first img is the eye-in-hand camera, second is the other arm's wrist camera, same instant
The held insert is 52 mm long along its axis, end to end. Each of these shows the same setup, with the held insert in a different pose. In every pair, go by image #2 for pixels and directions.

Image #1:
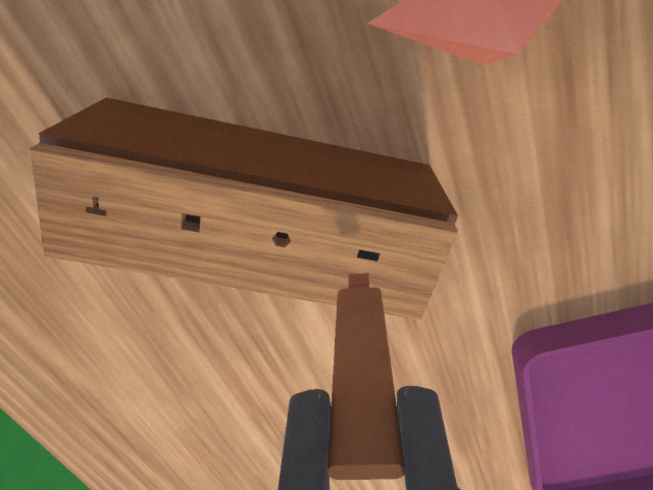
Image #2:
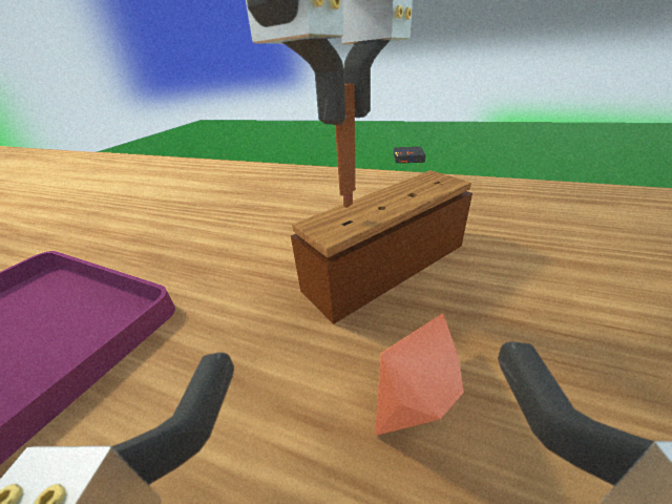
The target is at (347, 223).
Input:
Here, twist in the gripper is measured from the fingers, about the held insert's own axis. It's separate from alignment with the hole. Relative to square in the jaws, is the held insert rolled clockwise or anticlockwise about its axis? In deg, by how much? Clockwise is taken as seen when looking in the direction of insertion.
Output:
0°
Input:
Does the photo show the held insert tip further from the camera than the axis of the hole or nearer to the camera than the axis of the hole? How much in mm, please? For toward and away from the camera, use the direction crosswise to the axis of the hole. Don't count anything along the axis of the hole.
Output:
further, 3 mm
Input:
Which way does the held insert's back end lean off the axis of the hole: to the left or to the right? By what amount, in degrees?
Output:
0°
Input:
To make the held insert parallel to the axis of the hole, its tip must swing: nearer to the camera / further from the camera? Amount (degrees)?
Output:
further, 3°
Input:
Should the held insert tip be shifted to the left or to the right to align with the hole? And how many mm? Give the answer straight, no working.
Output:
left, 1 mm
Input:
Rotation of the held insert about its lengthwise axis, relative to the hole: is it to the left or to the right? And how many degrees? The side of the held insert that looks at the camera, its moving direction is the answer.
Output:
right, 18°
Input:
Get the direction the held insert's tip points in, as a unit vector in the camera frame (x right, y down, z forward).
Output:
[0.06, 0.84, 0.53]

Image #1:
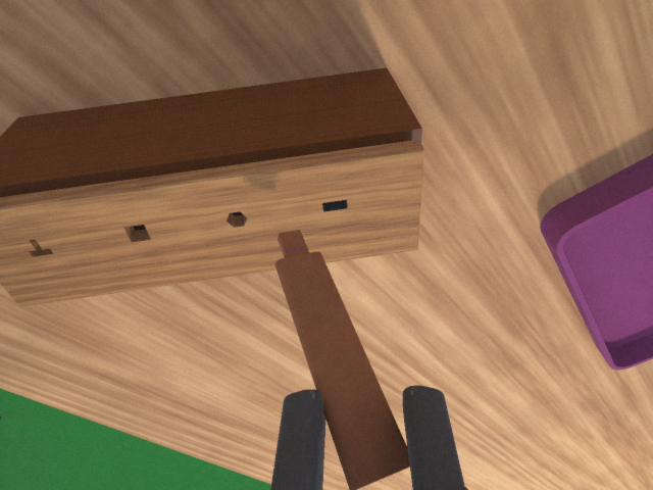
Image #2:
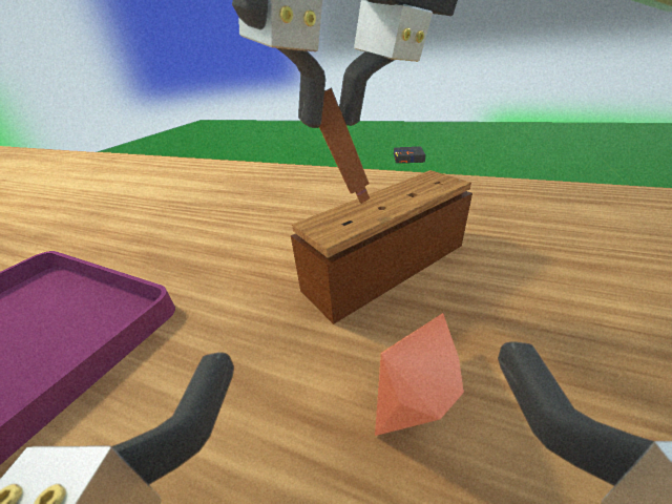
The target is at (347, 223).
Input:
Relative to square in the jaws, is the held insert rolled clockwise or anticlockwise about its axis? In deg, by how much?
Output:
clockwise, 19°
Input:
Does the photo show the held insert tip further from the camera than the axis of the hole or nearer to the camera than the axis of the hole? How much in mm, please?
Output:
further, 7 mm
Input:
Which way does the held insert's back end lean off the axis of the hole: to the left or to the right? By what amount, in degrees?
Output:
left, 21°
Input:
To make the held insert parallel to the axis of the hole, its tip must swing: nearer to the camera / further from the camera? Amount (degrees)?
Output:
further, 6°
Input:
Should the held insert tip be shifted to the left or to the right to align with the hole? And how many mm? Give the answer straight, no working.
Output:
left, 9 mm
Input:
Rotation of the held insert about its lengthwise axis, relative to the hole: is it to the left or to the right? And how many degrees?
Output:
left, 14°
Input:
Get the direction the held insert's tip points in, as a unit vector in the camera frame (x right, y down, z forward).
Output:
[0.42, 0.80, 0.42]

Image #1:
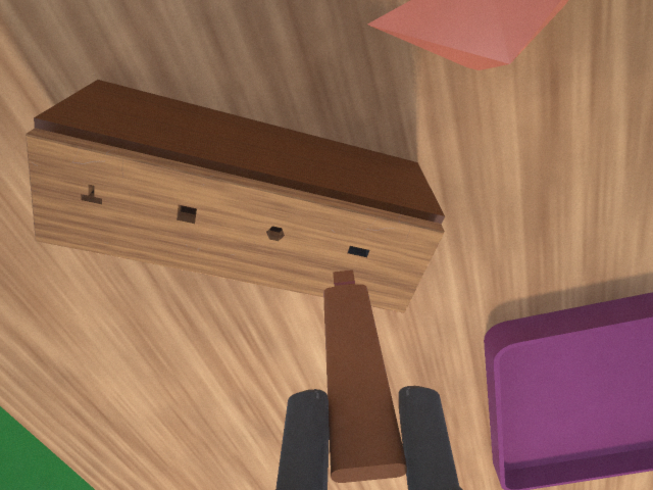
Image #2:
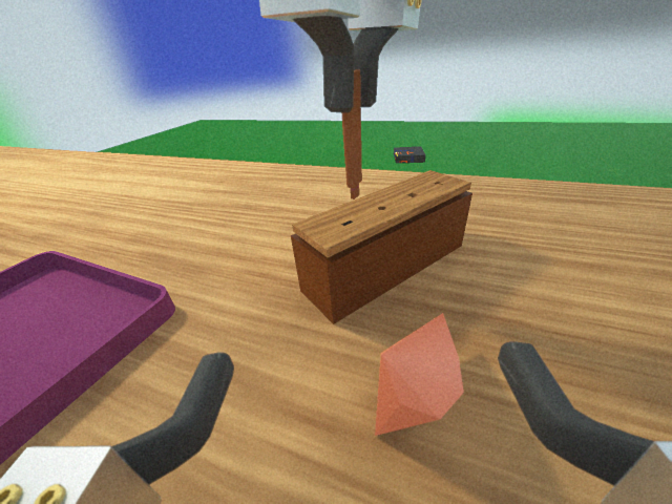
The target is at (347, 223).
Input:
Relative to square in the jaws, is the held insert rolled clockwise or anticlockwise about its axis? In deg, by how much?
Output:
0°
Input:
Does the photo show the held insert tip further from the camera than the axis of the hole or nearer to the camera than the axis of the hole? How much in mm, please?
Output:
further, 3 mm
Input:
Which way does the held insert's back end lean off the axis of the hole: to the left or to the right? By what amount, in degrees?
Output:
left, 1°
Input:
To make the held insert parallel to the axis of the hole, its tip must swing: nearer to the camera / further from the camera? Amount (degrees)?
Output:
nearer, 1°
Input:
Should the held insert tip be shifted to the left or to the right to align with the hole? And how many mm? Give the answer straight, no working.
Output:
left, 4 mm
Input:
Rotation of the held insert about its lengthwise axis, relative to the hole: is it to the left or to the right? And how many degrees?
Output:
right, 21°
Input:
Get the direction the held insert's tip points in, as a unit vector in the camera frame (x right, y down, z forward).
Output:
[0.08, 0.81, 0.58]
